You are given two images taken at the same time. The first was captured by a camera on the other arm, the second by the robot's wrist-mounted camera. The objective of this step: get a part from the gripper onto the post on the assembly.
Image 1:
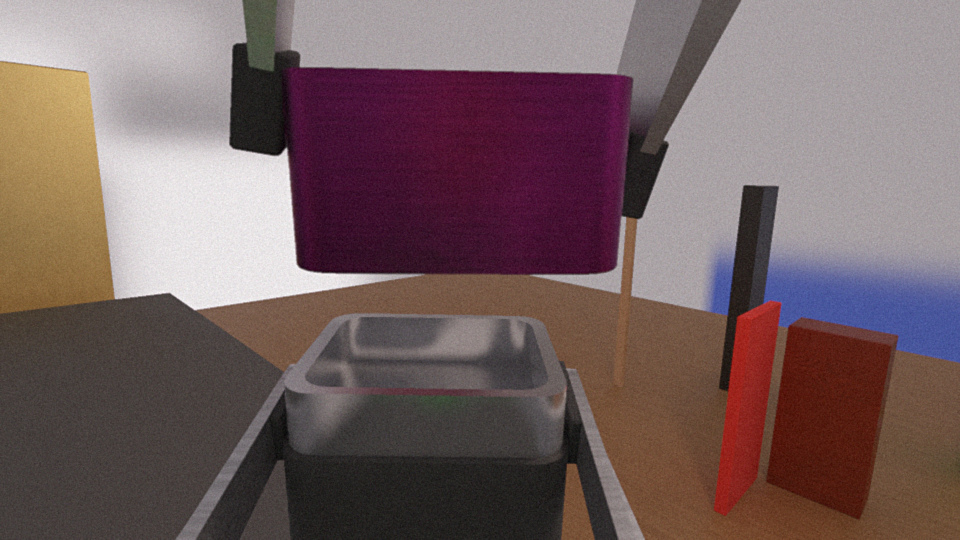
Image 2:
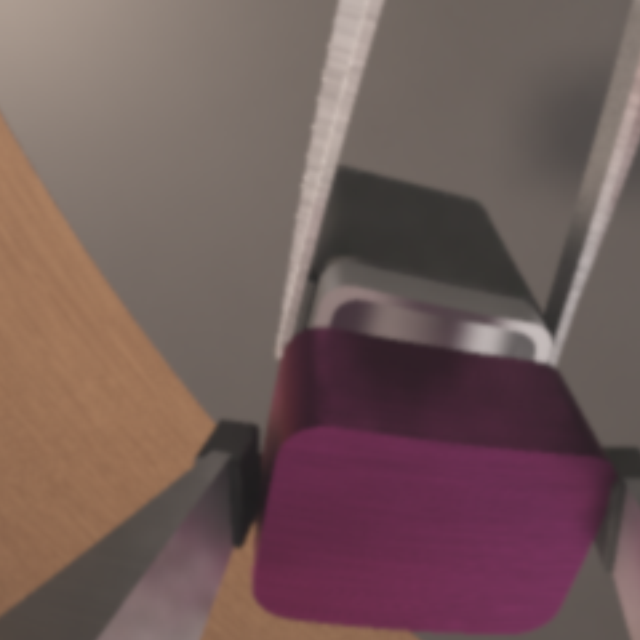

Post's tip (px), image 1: (433, 347)
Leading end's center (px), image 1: (458, 246)
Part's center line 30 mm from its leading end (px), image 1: (459, 104)
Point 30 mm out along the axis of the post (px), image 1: (433, 221)
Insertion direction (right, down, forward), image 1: [-0.02, 0.97, 0.25]
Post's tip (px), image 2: (420, 387)
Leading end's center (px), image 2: (409, 440)
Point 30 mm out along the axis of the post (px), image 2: (437, 463)
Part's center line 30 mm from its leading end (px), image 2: (430, 535)
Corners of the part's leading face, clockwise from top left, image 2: (288, 318), (575, 364), (509, 532), (252, 502)
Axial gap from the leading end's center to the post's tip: 24.8 mm
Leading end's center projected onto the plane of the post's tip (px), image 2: (398, 379)
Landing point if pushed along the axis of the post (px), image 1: (457, 349)

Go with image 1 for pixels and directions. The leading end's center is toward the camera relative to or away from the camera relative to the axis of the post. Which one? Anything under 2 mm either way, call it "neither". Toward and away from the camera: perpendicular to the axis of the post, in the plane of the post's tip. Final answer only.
neither

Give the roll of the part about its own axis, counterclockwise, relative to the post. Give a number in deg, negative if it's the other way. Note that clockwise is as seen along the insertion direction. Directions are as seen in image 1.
2

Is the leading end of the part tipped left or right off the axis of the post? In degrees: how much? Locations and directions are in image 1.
0°

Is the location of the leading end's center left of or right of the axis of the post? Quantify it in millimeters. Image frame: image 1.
Right, 5.7 mm

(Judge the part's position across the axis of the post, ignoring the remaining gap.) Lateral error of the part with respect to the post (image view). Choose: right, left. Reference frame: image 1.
Right

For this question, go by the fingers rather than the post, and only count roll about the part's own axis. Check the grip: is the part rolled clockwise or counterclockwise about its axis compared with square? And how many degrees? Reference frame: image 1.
Clockwise, 12°
